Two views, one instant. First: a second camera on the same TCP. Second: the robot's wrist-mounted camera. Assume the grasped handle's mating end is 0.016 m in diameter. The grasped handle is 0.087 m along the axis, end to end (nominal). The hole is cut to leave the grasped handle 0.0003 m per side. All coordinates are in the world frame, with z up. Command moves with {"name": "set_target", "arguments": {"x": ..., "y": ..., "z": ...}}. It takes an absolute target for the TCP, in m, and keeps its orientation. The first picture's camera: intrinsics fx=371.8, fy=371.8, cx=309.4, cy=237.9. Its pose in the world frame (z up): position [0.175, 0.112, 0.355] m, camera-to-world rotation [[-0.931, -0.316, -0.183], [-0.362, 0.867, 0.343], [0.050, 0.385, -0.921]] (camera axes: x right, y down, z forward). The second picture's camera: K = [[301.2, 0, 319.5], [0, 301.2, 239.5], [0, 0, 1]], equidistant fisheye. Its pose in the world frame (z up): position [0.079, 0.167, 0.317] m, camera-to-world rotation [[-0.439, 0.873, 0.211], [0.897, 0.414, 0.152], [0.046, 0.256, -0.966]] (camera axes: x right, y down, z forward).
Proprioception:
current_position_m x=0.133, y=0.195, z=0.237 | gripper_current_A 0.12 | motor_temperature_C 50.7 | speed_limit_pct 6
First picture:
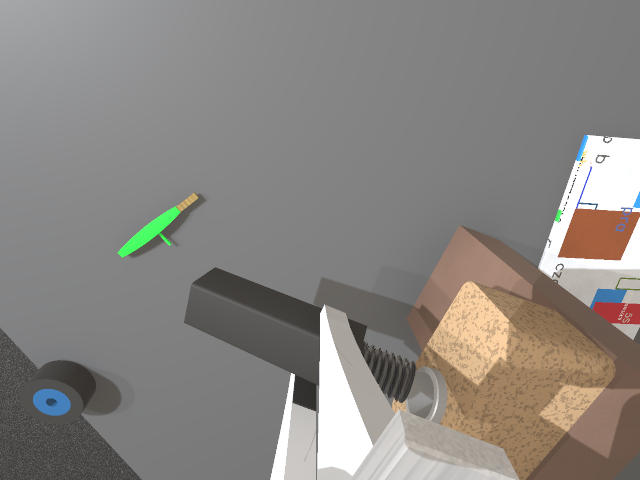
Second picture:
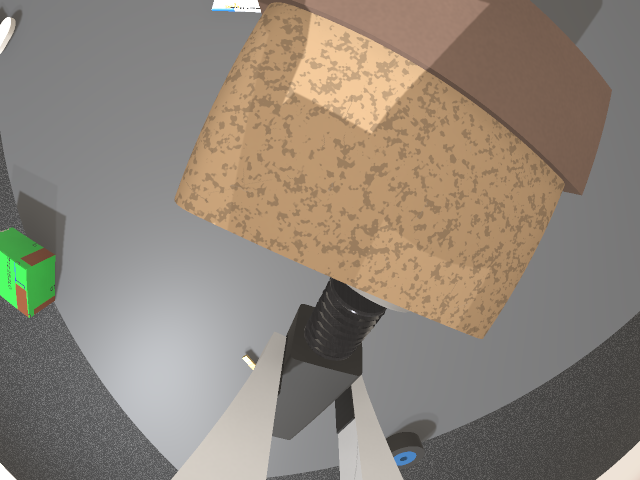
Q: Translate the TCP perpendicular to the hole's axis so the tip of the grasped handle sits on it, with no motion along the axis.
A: {"name": "set_target", "arguments": {"x": 0.133, "y": 0.195, "z": 0.242}}
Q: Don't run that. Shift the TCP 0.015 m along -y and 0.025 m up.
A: {"name": "set_target", "arguments": {"x": 0.133, "y": 0.180, "z": 0.262}}
